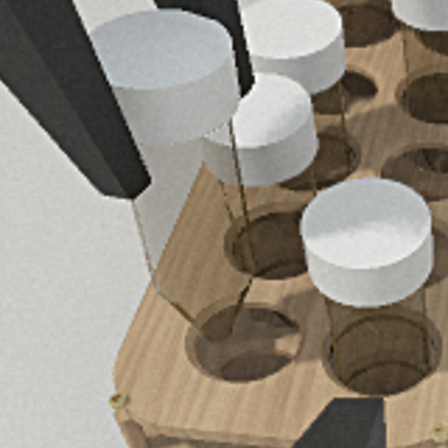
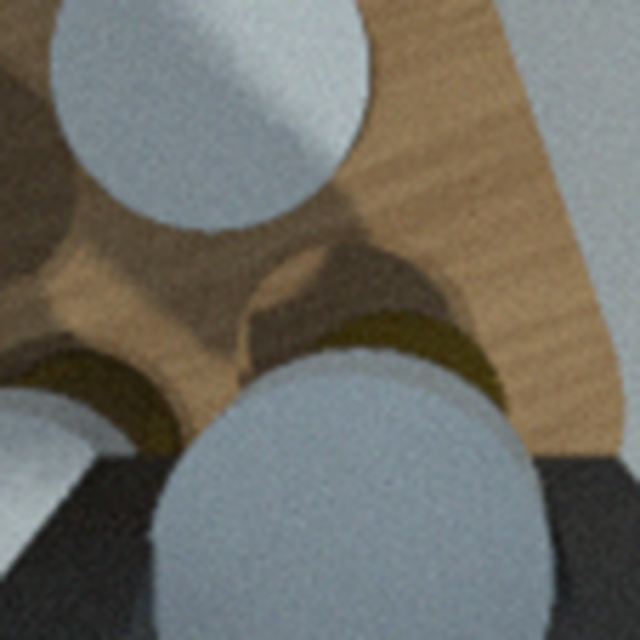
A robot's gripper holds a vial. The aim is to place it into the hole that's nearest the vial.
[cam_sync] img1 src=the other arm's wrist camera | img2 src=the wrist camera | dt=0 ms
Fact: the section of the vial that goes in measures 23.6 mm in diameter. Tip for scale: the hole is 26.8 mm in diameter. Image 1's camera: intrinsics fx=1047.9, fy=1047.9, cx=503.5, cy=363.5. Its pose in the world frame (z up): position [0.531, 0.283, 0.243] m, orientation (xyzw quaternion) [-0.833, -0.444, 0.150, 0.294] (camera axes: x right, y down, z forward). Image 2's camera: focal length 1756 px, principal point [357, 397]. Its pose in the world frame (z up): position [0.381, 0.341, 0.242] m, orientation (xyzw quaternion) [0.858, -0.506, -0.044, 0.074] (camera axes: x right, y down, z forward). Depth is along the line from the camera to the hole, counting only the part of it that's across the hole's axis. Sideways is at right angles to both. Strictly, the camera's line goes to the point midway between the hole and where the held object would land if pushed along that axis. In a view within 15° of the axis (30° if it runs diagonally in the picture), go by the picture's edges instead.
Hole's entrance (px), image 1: [246, 335]
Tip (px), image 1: [217, 334]
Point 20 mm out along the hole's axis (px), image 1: [231, 281]
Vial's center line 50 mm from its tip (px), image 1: [182, 169]
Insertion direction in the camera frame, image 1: [-0.01, 0.62, 0.78]
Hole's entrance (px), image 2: [348, 360]
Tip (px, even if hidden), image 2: [405, 390]
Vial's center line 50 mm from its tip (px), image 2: [376, 487]
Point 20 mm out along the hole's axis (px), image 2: [347, 389]
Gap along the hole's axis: 6 mm
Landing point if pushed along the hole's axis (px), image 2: [404, 382]
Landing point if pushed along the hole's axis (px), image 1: [222, 349]
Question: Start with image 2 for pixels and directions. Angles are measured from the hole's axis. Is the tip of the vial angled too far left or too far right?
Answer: Too far right
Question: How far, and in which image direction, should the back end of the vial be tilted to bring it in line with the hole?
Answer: 4° to the right
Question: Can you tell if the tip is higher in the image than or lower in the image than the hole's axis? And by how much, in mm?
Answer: Lower, 3 mm
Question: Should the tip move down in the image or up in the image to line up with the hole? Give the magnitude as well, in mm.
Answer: Up, 3 mm
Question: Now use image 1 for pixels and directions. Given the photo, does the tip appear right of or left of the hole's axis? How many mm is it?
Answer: Left, 7 mm
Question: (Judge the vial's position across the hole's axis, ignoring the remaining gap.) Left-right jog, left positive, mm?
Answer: -7 mm
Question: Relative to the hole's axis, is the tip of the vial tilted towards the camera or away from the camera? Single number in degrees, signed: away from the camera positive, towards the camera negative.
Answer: -3
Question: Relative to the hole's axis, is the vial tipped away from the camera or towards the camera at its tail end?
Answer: Away
